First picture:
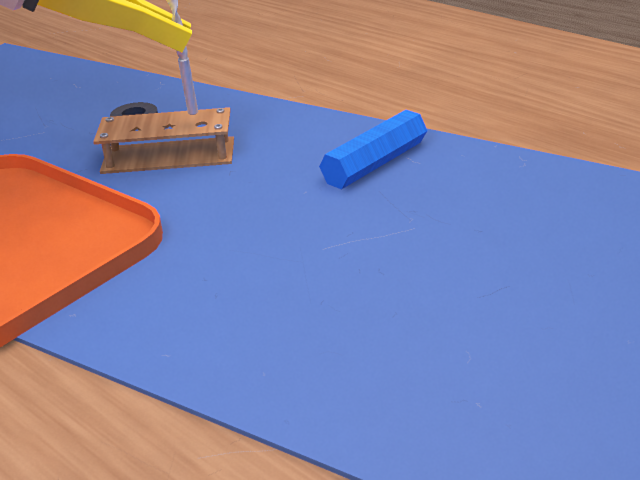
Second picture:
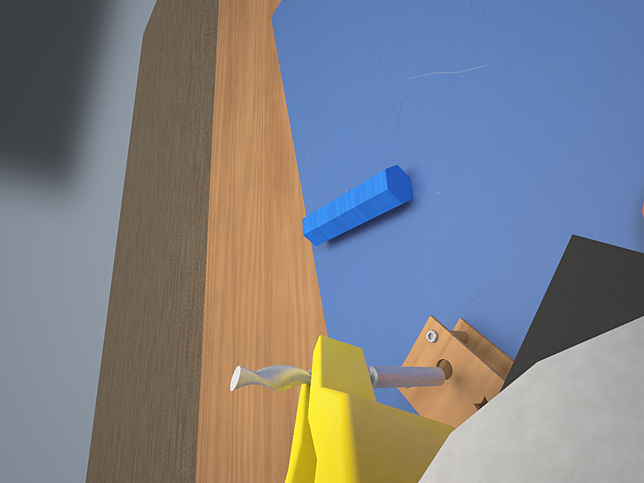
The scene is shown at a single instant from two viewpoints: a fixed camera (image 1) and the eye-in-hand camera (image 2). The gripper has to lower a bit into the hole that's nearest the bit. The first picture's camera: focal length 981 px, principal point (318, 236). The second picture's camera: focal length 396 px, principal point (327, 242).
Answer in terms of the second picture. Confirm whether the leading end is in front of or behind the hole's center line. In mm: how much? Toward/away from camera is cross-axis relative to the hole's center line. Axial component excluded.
In front, 3.0 mm
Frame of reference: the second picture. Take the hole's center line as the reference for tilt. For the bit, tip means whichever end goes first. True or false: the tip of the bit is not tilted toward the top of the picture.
True
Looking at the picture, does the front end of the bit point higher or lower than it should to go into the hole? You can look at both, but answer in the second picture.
lower
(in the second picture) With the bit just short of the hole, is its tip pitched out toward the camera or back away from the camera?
Back away from the camera
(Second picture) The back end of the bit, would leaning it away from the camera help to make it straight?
Yes
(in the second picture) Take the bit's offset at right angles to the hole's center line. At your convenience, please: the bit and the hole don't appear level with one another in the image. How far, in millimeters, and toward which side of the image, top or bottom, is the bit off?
Toward the bottom, 2.3 mm
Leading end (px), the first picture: (193, 113)
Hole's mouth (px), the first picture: (201, 124)
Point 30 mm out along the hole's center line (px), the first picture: (194, 76)
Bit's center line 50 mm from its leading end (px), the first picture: (178, 33)
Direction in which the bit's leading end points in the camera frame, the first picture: [0.09, 0.81, 0.58]
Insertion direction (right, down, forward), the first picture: [0.07, 0.85, 0.53]
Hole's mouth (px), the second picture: (444, 369)
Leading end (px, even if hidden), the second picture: (438, 376)
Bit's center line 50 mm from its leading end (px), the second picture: (329, 377)
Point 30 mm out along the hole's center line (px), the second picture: (386, 372)
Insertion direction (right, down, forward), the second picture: [0.79, 0.16, 0.59]
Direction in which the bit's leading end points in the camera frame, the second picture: [0.75, 0.21, 0.62]
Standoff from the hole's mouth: 7.8 mm
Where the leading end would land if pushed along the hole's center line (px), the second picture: (452, 375)
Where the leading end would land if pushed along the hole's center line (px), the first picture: (195, 125)
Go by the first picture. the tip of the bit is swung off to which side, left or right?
right
